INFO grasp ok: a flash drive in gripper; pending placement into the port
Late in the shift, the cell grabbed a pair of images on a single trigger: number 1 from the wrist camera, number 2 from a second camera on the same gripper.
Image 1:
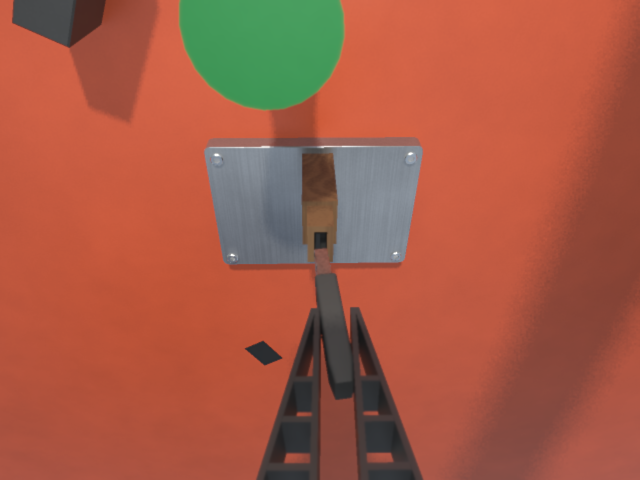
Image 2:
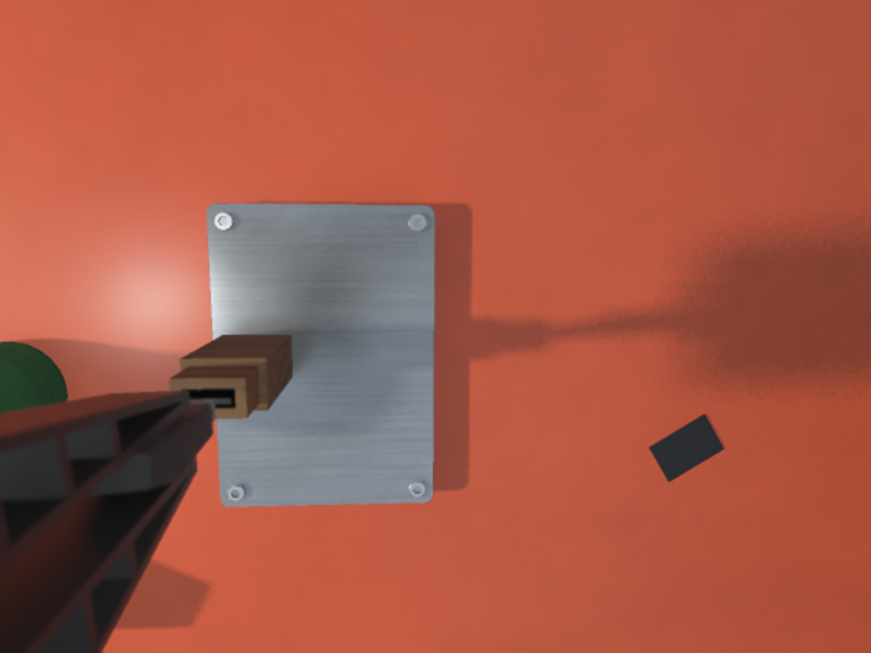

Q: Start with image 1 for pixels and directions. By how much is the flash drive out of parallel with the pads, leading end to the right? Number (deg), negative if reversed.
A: -8
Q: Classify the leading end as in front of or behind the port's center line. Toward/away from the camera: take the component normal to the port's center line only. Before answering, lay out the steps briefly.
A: Image 1: leading end at (320, 259), port at (320, 244)
Image 2: leading end at (186, 412), port at (208, 398)
Let g be the gap along the axis, d the offset away from image 1's camera, and s the offset to the right in image 1
s ≈ -0.1 mm
In image 1 it looks 5.3 mm out along the axis: 0.64 g + 0.77 d = 5.3
In image 2 it looks 5.1 mm out along the axis: 0.38 g - 0.72 d - 0.58 s = 5.1
Solving: g = 10.2 mm, d = -1.6 mm
=> in front
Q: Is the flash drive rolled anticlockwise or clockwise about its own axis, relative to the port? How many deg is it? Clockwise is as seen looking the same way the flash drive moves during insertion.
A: 2 deg anticlockwise
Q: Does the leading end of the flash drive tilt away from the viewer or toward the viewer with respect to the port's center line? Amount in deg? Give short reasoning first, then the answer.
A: If it were straight, the flash drive would be seen about 42° from end-on
It's seen about 50° from end-on
Its rear end leans 50 - 42 = 8° away from the viewer, so its leading end points toward the viewer
=> 8 deg toward
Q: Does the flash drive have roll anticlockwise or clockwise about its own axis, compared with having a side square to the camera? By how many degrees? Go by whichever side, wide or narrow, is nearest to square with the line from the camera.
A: 5 deg clockwise
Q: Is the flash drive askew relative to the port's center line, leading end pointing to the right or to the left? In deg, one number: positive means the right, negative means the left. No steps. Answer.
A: -6
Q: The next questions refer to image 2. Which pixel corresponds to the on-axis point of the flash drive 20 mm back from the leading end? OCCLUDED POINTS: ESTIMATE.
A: (162, 431)
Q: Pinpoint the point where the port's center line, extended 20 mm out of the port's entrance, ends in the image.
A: (177, 425)
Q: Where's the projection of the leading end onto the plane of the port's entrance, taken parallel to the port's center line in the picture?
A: (201, 399)
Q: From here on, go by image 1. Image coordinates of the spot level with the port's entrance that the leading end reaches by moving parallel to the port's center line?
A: (320, 241)
